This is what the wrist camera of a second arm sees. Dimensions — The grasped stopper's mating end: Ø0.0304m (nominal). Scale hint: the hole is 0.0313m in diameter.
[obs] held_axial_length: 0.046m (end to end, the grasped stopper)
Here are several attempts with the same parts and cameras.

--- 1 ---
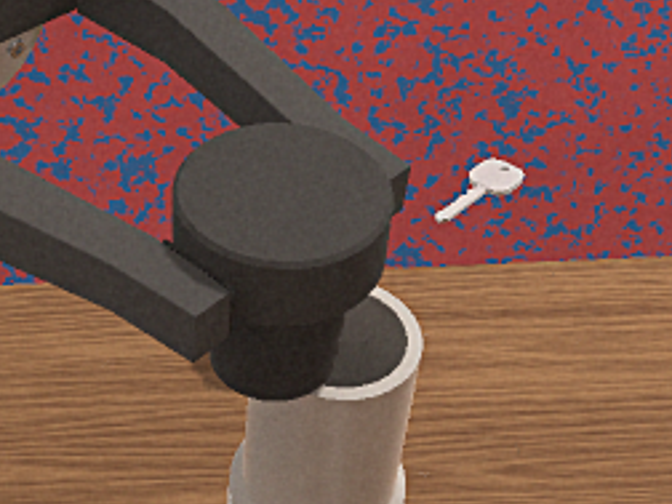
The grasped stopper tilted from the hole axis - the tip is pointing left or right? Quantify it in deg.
right, 1°

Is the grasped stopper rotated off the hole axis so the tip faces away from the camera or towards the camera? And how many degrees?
away, 2°

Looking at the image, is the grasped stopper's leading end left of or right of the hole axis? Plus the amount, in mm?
left, 14 mm
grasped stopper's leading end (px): (273, 351)
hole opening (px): (338, 335)
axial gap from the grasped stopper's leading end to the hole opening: 4 mm

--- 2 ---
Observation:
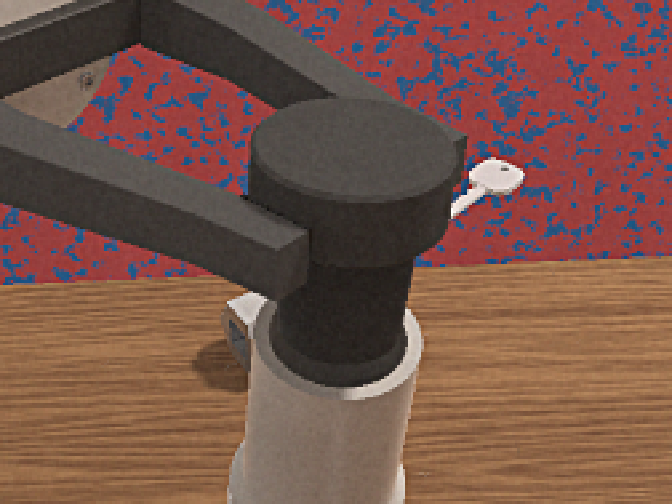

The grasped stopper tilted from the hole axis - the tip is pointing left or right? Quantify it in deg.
right, 3°

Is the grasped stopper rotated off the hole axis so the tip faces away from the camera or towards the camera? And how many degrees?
towards, 7°

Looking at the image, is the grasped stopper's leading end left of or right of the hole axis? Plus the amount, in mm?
0 mm
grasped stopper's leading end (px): (340, 324)
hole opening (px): (338, 335)
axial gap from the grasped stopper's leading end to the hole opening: 3 mm
